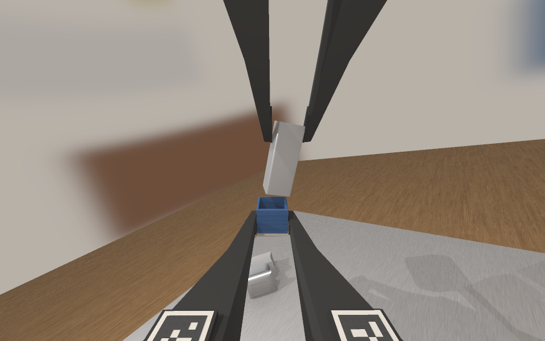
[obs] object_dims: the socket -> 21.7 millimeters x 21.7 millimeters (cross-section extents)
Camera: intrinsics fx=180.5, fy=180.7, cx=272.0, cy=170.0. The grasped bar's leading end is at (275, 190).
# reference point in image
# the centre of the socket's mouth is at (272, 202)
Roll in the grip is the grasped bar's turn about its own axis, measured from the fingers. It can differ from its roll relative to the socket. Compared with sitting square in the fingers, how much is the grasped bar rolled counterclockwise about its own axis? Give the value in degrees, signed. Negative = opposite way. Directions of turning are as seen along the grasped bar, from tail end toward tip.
10
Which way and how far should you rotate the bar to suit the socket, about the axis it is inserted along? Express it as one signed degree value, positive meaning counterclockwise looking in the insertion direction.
-10°
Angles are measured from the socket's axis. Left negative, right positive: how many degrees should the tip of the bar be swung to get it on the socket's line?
11°
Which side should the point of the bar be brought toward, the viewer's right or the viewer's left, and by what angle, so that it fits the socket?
The viewer's right, 11°
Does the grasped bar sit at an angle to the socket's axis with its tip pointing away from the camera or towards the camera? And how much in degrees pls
0°
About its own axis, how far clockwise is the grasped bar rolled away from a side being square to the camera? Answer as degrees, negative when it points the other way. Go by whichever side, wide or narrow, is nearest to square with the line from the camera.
-16
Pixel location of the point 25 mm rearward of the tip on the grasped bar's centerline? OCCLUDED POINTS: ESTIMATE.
(281, 161)
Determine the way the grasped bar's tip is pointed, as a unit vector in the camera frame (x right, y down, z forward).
[-0.18, 0.95, 0.26]
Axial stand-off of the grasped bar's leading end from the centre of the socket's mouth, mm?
10 mm
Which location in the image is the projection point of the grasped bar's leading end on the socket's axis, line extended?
(272, 191)
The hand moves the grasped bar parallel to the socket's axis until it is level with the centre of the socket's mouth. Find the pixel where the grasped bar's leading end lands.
(275, 201)
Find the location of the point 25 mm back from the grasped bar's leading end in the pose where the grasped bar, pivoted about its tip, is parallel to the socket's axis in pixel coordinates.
(275, 161)
